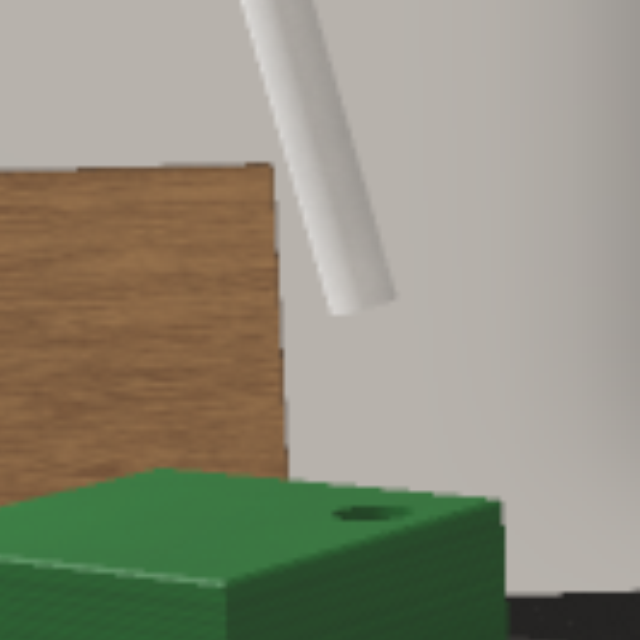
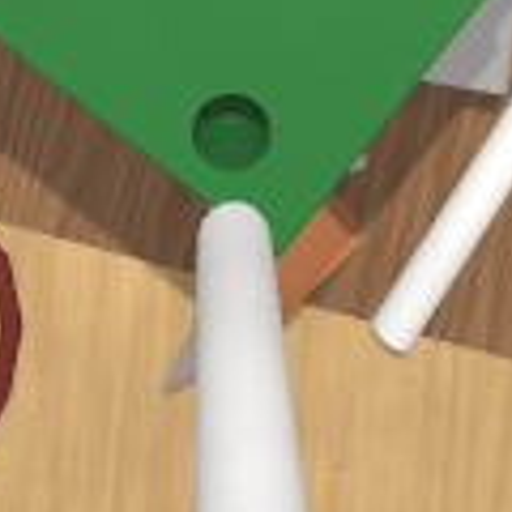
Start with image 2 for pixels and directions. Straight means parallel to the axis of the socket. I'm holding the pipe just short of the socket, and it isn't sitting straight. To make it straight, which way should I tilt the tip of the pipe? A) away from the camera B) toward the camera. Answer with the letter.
B

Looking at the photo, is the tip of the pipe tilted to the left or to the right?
To the left.

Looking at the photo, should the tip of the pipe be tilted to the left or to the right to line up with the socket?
To the right.

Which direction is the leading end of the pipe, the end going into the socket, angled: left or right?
left
